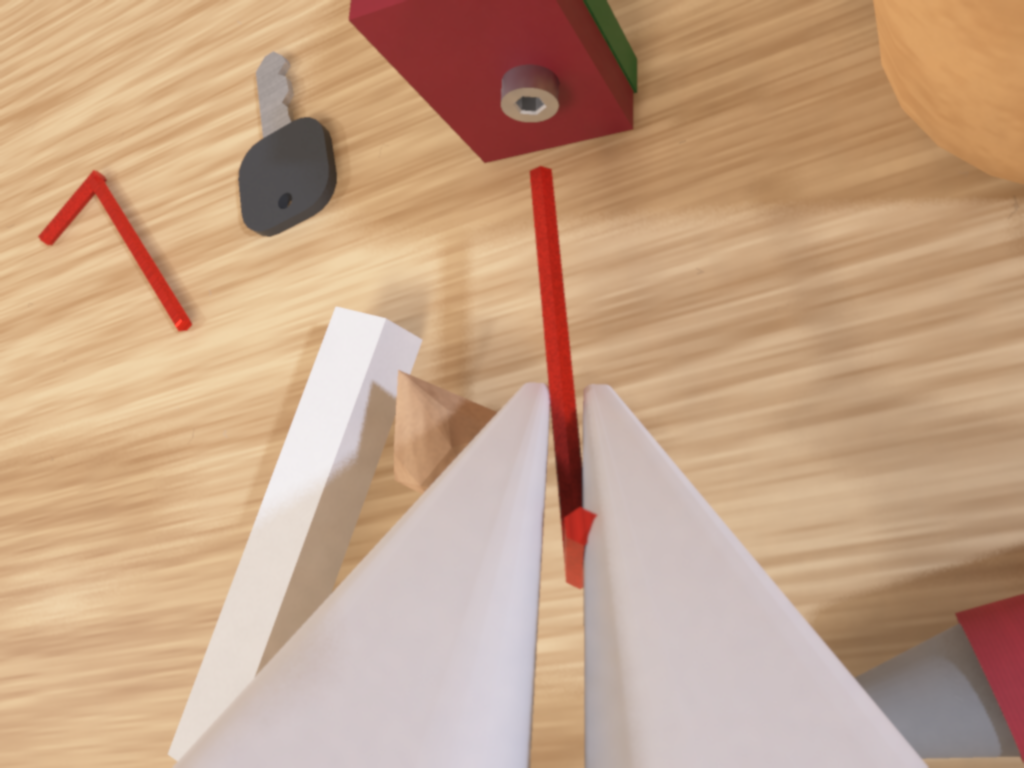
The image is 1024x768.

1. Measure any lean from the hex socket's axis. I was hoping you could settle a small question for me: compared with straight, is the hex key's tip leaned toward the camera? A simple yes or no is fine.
No

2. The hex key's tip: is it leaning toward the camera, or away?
away

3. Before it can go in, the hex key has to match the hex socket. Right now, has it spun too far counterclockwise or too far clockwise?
clockwise

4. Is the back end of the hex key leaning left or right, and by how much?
Right, 6°

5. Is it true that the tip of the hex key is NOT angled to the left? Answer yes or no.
no

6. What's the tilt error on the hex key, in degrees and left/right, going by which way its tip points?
6° left

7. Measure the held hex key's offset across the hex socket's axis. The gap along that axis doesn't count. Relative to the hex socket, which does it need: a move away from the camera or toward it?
away

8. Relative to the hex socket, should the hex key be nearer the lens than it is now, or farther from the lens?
Farther

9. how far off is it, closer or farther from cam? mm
closer, 4.2 mm

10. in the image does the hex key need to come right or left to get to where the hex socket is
left

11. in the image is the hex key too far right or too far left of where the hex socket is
too far right

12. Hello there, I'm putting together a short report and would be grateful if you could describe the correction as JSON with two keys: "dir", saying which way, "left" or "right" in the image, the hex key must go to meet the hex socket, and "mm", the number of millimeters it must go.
{"dir": "left", "mm": 2.2}
